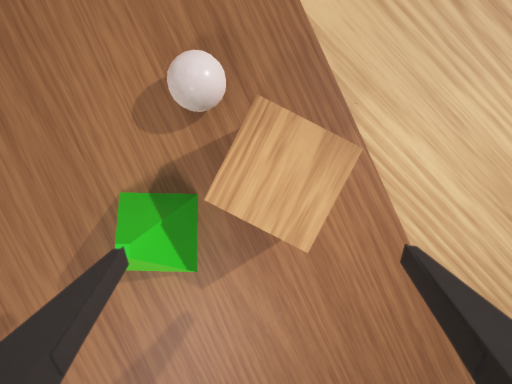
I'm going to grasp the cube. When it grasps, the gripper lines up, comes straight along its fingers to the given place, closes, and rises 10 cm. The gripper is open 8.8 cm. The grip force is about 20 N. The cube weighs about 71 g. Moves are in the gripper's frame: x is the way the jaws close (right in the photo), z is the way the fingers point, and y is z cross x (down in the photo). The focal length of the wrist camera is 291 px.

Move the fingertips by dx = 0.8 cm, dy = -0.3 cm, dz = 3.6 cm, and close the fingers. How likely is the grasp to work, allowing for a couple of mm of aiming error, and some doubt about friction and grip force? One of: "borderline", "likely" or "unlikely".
borderline
